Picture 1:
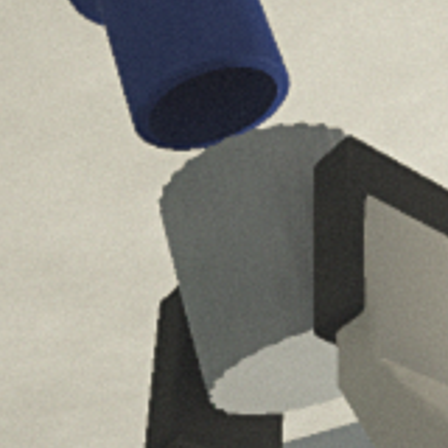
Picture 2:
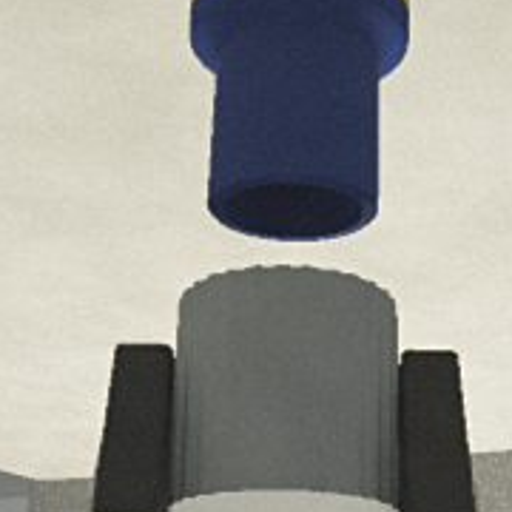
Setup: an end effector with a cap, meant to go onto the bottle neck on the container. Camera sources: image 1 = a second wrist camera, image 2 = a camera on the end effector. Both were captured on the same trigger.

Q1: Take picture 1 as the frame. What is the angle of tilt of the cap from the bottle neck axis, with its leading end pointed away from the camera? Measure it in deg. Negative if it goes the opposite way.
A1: 3

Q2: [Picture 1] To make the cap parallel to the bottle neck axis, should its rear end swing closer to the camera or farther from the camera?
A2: farther

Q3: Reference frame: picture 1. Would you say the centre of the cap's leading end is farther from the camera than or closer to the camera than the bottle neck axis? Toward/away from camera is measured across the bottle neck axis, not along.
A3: farther

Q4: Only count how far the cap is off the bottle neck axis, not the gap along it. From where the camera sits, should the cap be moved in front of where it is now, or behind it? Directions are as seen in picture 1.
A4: in front
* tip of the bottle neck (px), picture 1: (213, 107)
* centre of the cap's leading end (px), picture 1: (262, 184)
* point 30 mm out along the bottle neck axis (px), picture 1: (292, 331)
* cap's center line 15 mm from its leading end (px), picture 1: (297, 295)
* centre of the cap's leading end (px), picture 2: (287, 308)
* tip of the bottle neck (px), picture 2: (292, 212)
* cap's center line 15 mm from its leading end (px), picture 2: (285, 433)
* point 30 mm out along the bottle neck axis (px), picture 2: (285, 469)
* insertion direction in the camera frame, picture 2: [0.00, -0.94, 0.33]
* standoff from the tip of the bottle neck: 1.05 cm
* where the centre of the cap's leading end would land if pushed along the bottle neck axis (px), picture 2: (290, 224)
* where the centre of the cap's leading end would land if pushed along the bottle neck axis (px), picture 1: (236, 111)

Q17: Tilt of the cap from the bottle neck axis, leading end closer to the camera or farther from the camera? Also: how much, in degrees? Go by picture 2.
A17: 4° farther
